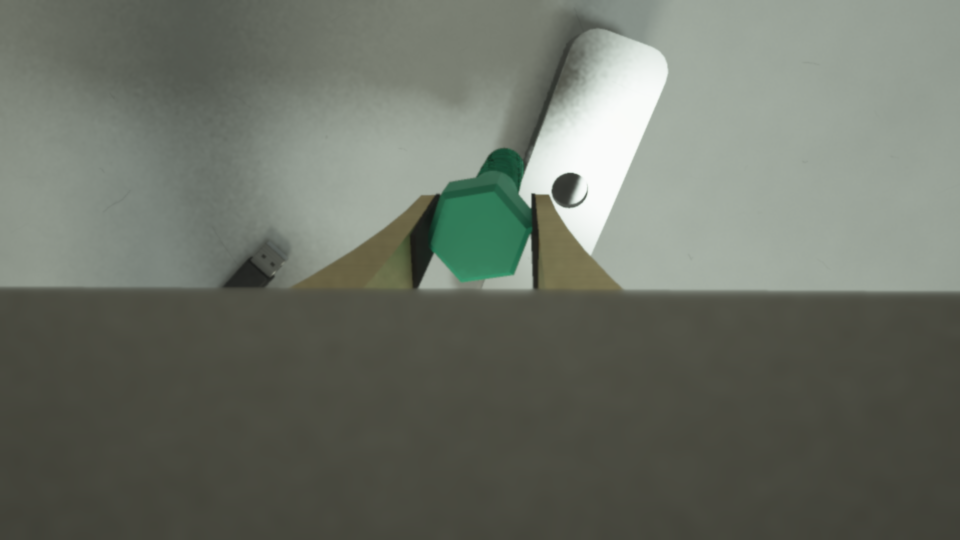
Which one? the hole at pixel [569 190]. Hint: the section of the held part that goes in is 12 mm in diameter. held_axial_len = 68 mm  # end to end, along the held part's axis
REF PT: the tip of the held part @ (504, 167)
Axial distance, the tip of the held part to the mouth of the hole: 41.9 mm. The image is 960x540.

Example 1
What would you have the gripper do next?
Swing the held part's back end 2.6 deg right, pivoting on its tip. Move the held part 22.7 mm right and 15.2 mm down in the image. Then guide it straight in.
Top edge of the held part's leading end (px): (504, 147)
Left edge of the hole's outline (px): (551, 190)
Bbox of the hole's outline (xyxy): [551, 172, 588, 208]
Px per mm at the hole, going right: 2.8
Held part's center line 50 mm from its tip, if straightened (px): (497, 205)
